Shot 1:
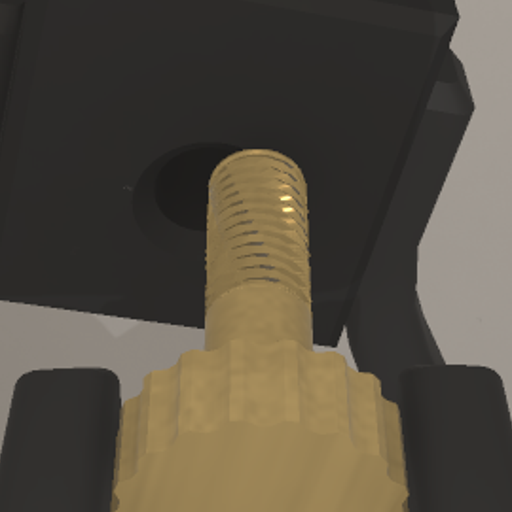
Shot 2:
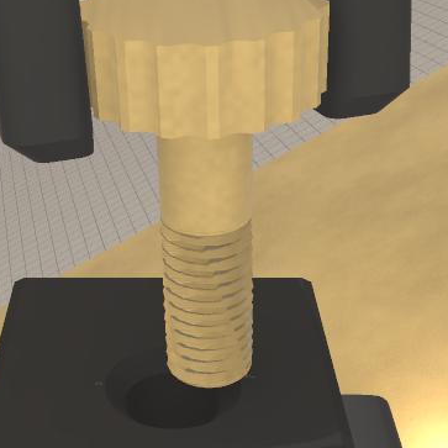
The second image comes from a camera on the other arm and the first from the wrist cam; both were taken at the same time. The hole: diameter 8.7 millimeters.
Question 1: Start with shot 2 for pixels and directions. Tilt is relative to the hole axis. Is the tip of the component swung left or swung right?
It's swung right.

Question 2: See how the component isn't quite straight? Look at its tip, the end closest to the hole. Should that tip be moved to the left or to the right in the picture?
Left

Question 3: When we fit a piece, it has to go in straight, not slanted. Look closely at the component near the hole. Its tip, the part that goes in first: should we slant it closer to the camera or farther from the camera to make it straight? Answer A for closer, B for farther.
A

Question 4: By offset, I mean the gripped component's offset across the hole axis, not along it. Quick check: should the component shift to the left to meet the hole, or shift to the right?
It should shift to the left.

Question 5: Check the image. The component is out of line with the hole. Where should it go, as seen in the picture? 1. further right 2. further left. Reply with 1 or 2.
2

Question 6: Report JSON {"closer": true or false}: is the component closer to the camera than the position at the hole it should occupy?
{"closer": false}

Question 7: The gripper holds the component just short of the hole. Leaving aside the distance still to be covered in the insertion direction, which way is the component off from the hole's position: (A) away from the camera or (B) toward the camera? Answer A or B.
A
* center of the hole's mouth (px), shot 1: (207, 203)
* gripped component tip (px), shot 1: (257, 184)
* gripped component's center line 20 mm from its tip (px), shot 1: (258, 363)
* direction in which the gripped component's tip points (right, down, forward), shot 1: [-0.01, -0.61, 0.79]
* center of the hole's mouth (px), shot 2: (172, 385)
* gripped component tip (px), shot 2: (209, 362)
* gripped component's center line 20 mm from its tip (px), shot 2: (204, 168)
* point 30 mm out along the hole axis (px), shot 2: (174, 63)
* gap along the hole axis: 0 mm
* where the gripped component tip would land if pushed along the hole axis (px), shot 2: (209, 366)
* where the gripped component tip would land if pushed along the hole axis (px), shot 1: (256, 181)

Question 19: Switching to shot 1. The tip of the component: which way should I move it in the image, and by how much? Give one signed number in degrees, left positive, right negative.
3°
